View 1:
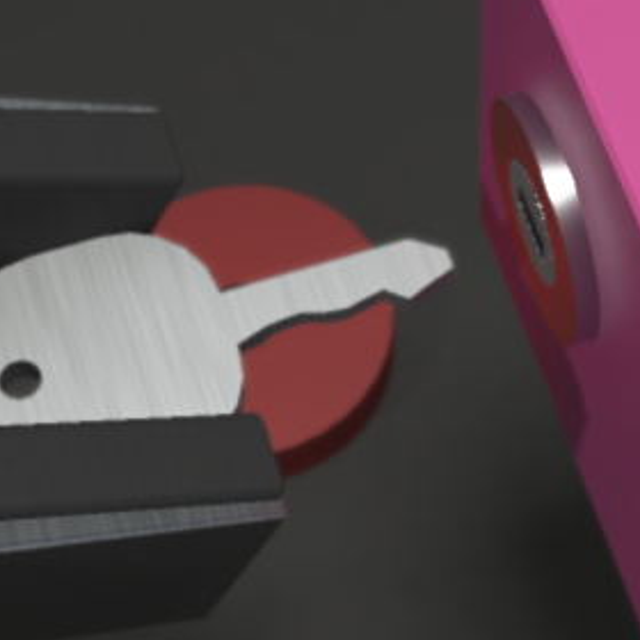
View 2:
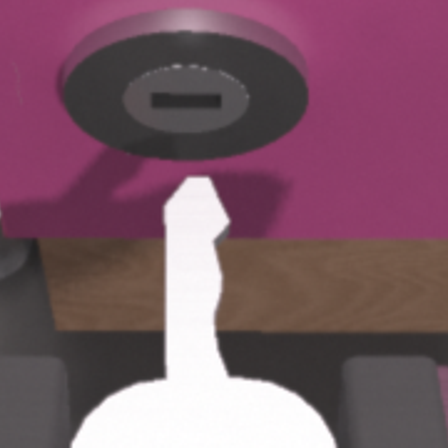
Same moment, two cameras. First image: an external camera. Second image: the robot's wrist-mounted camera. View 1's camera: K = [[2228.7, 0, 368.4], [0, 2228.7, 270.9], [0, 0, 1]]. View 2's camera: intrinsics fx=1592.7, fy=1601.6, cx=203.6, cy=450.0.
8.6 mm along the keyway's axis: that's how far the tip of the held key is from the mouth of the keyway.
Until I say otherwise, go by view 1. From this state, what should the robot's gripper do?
Swing the held key's tail end 2° to the far side, pivoting on its tip. Shift the held key 2 mm toward the top of the picture. Then slide it straight in.
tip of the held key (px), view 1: (449,264)
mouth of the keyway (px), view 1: (531,223)
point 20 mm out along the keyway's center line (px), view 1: (328,283)
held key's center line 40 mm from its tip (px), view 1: (32,385)
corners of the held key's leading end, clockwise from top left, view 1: (446,249), (453,266), (452,279), (445,262)
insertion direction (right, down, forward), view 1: [0.95, -0.28, 0.11]
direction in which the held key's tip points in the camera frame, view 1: [0.95, -0.27, 0.16]
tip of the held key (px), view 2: (198,183)
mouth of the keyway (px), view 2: (186,100)
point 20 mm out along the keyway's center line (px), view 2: (185,287)
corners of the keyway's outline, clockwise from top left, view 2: (150,92), (221,92), (221,108), (151,108)
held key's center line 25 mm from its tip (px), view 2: (202,422)
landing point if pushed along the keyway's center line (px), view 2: (198,105)
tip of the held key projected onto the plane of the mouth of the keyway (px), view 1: (536,238)
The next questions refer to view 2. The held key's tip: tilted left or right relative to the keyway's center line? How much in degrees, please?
left, 1°
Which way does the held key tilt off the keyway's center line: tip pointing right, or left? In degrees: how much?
left, 1°
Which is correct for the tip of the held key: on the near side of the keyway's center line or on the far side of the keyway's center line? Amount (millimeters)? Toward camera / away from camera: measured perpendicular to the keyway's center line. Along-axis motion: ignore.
far side, 1 mm
